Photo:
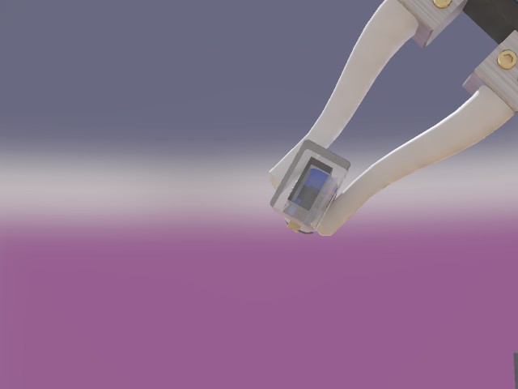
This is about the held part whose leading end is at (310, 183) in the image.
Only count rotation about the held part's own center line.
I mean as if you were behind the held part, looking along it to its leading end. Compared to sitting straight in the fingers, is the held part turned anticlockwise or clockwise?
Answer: clockwise
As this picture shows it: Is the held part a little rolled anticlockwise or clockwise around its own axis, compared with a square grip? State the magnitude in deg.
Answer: anticlockwise, 16.4 deg
